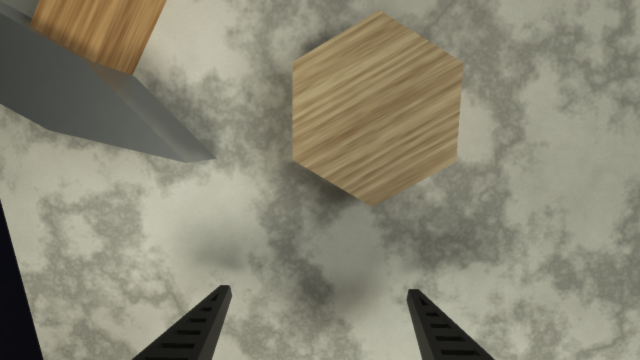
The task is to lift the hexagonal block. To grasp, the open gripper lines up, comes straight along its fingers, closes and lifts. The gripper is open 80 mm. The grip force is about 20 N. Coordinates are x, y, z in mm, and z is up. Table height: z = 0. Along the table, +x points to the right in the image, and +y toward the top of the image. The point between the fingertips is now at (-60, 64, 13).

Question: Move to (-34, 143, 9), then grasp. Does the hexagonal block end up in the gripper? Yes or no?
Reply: Yes
